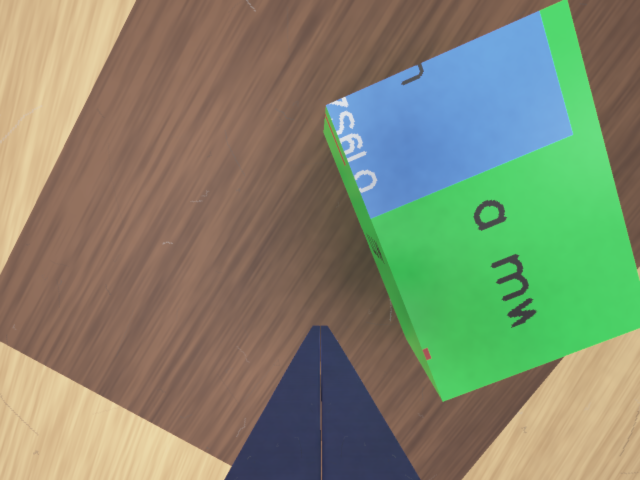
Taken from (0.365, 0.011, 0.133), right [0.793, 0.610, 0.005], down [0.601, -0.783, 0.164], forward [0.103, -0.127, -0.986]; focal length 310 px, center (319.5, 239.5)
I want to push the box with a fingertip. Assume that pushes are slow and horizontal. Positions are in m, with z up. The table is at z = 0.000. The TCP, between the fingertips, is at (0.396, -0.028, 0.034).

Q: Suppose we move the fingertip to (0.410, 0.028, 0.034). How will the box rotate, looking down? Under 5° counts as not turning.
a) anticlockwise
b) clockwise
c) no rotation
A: c

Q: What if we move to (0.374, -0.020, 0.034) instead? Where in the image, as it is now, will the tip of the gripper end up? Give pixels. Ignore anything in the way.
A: (282, 283)

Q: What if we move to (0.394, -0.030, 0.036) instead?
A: (311, 341)
